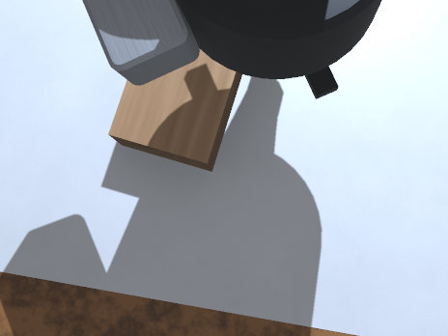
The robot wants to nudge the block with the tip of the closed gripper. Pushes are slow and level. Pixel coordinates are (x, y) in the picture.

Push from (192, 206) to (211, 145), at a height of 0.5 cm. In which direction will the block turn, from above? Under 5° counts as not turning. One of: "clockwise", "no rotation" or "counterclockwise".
counterclockwise

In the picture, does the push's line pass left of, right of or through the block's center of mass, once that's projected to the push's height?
Right of it

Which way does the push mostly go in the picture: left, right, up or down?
up
